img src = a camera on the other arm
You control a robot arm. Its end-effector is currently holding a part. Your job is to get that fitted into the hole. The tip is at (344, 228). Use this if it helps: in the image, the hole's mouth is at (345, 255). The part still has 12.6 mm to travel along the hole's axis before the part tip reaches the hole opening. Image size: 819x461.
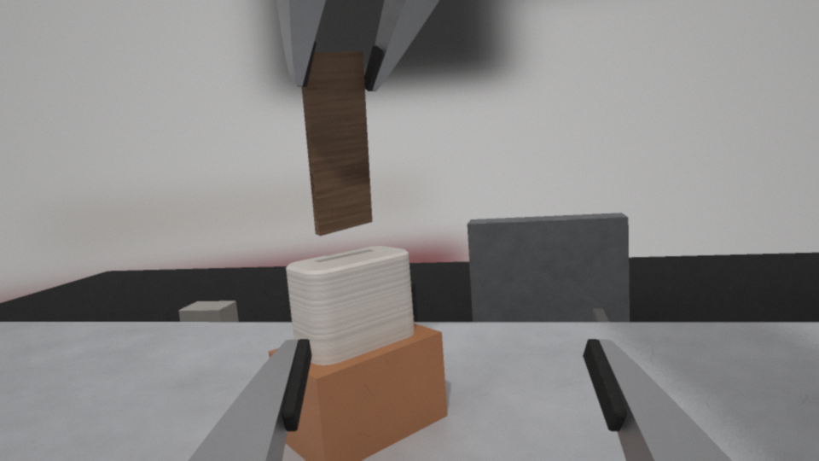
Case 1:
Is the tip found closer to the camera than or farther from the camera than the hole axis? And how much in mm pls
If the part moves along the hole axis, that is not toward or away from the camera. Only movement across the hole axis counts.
Can't tell exactly from this view: probably between 4 mm closer and 7 mm farther. A closer look or another angle would help.
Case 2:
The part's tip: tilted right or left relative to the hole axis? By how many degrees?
left, 1.0 degrees
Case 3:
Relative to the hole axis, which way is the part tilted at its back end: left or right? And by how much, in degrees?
right, 1.0 degrees
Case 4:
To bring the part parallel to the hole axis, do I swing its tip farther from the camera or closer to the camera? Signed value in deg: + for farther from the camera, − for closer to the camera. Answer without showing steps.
-10.5
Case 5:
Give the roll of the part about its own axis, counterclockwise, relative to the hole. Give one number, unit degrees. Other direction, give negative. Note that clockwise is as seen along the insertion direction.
0.0
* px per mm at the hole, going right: 2.2
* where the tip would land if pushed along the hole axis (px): (347, 254)
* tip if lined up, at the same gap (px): (342, 228)
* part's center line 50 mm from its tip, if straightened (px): (334, 119)
